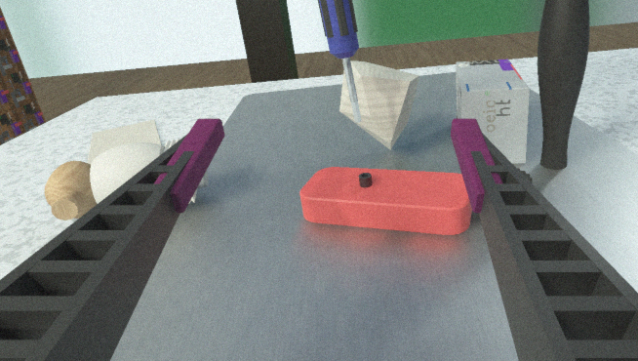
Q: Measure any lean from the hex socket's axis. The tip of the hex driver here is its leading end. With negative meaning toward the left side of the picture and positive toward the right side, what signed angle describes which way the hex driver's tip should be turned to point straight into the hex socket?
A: -5°

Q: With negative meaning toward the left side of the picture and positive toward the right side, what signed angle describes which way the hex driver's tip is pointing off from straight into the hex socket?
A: +5°

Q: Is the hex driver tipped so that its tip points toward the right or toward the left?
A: Its tip points toward the right.
